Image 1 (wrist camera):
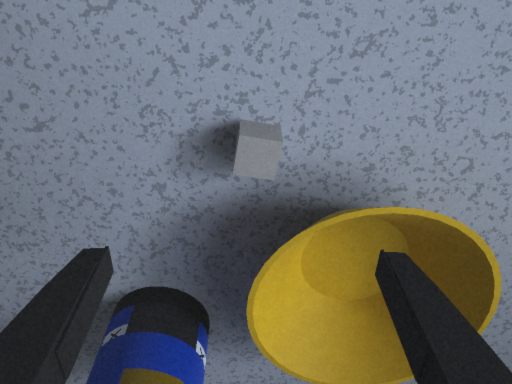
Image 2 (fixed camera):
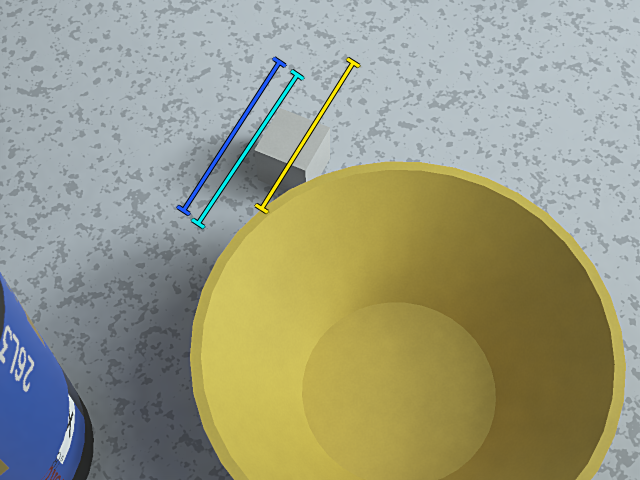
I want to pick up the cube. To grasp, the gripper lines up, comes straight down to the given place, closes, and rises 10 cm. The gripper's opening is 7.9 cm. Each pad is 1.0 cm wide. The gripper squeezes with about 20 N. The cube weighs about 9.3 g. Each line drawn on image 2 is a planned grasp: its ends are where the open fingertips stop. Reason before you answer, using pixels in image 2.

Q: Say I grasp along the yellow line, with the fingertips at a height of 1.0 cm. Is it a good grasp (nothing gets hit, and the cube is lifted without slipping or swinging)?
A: Open fingertips: (261, 208) and (353, 62)
Way in: clear.
The fingers overlap it by 1.2 cm from their tips.
Width at the pads: 2.1 cm
Once gripped, the pads press on it head-on.
Weight: about 9.3 g
Center of mass: (293, 154), 0.1 cm horizontally from the middle of where it's gripped
The pads can hold that.
Answer: Yes.
